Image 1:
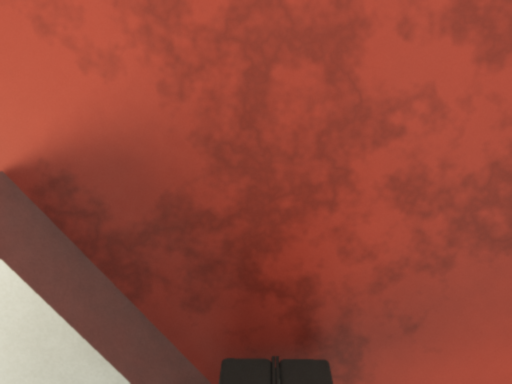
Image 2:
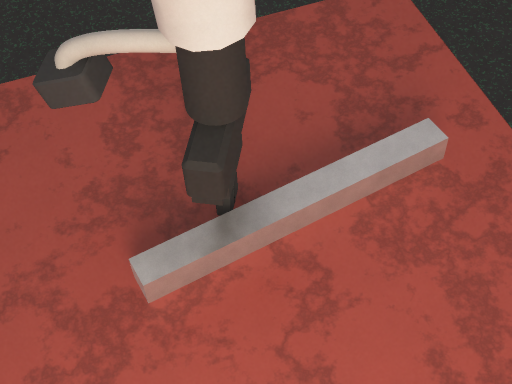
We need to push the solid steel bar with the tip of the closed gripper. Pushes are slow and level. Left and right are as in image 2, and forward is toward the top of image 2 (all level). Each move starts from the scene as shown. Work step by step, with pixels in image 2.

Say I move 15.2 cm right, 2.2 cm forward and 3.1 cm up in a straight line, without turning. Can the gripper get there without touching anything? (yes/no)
Path of the gripper's tip: [227, 201] to [430, 147]
Height above the table: 0.7 cm to 3.8 cm
After 1.8 cm, a finger hits the solid steel bar at [253, 200].
Answer: no

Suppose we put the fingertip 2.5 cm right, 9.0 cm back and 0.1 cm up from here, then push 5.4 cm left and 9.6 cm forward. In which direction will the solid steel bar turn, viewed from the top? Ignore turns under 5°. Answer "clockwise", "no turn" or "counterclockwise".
Center of mass: [297, 205]
Path: [261, 304] to [190, 195]
Looking along the push, its line passes 6.4 cm left of the center of mass.
Pushing on the left turns it clockwise.
Answer: clockwise
